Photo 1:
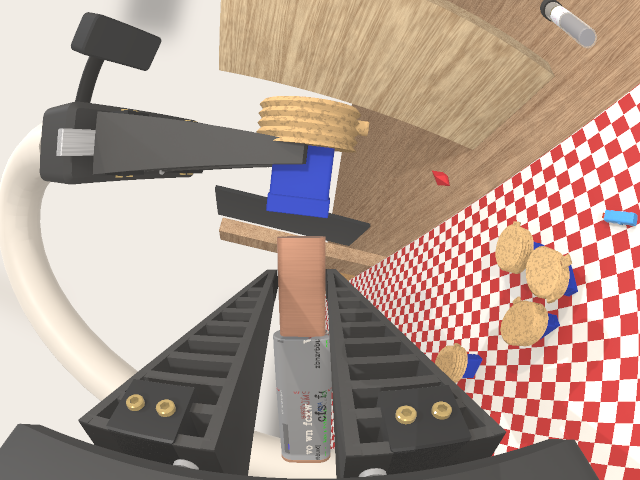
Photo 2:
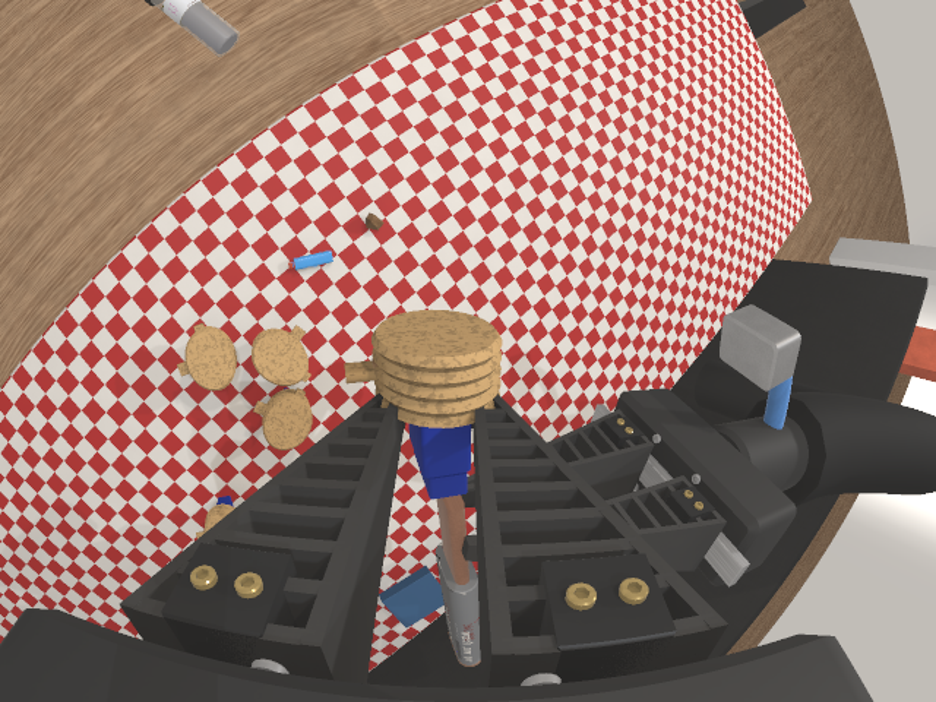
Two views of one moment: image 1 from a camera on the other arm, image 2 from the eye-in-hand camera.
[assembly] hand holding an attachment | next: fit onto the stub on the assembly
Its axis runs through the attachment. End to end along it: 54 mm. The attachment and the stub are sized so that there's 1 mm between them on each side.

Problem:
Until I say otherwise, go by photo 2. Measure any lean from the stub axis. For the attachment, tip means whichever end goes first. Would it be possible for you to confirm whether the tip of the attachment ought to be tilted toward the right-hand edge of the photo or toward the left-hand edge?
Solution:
It ought to be tilted toward the right-hand edge.
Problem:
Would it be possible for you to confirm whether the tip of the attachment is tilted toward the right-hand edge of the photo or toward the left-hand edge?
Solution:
It is tilted toward the left-hand edge.
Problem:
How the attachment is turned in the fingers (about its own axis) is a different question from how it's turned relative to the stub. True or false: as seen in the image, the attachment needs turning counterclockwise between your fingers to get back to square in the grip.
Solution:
False
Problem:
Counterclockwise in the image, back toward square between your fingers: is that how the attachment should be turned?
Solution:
No
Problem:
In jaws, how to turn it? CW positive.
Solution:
+15°
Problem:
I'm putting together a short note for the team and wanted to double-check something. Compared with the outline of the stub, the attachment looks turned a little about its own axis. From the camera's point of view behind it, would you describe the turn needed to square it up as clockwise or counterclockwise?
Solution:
Counterclockwise
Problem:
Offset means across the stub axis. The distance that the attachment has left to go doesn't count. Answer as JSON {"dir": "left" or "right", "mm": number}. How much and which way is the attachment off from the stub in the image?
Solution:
{"dir": "left", "mm": 2.8}
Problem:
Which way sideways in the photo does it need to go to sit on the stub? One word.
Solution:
right
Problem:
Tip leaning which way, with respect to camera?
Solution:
Toward the camera.
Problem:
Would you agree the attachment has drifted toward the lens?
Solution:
Yes
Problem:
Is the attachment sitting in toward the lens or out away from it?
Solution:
in
